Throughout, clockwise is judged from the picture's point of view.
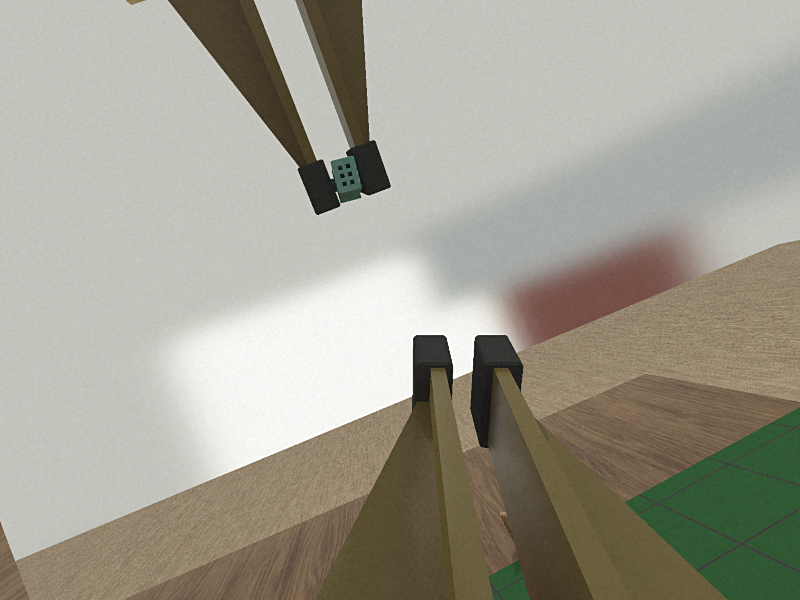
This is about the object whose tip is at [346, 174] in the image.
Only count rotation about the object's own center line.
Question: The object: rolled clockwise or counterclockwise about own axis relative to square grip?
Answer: clockwise
